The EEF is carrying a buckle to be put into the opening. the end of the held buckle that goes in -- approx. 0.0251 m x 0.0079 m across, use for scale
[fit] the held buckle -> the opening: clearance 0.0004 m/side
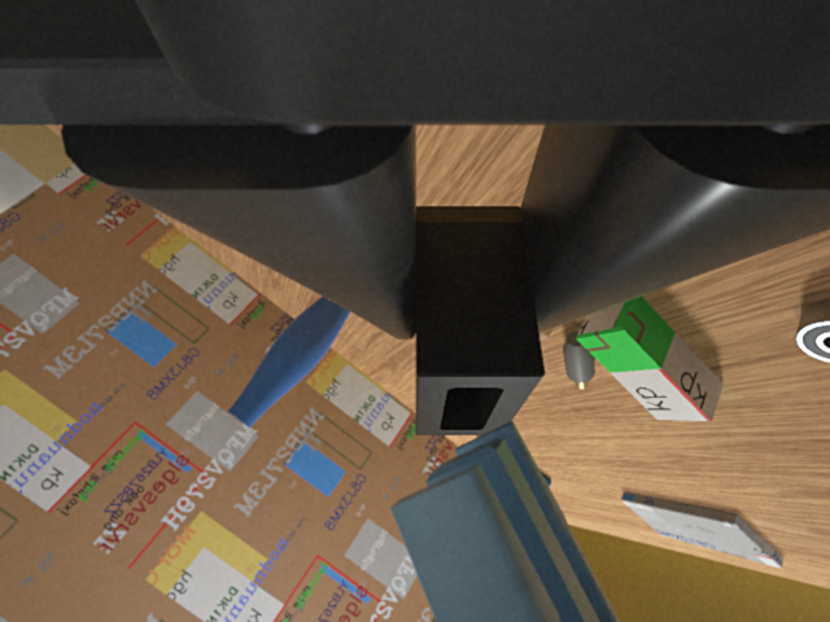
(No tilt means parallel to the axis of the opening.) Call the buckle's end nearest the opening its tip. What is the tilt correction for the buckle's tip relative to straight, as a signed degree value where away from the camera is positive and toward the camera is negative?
+18°
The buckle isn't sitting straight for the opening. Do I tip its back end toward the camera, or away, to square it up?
Toward
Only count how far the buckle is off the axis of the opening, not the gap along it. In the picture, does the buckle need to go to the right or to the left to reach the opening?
It needs to go to the right.
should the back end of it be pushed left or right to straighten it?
left
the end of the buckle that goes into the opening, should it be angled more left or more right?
right
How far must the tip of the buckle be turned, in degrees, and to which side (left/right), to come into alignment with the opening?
24 degrees, right
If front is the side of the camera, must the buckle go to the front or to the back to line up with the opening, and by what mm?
To the back, 30.7 mm.
